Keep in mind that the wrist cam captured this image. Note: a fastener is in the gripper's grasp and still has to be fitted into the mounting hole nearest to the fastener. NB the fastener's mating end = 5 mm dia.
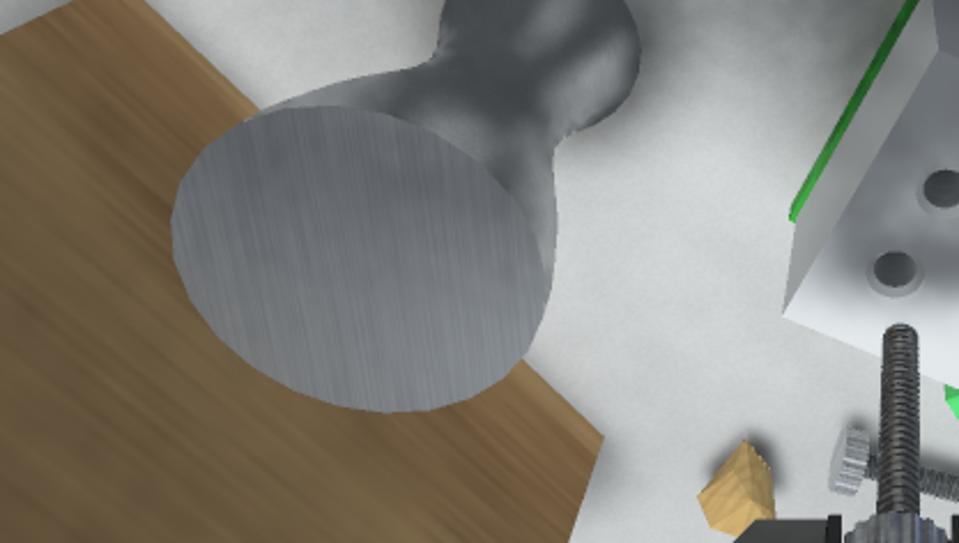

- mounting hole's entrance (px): (895, 273)
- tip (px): (900, 336)
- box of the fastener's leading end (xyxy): [883, 322, 918, 350]
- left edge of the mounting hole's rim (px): (873, 274)
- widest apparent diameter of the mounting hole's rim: 43 px
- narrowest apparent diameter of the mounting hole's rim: 36 px
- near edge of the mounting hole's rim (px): (894, 255)
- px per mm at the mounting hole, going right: 6.7
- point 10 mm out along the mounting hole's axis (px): (896, 318)
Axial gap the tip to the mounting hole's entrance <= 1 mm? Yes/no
no
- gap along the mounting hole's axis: 14.1 mm
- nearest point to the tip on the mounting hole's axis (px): (896, 338)
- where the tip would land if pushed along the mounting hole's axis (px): (899, 272)
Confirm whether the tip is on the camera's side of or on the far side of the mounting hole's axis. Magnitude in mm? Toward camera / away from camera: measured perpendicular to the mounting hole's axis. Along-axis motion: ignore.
camera's side, 0.2 mm
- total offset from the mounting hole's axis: 0.6 mm
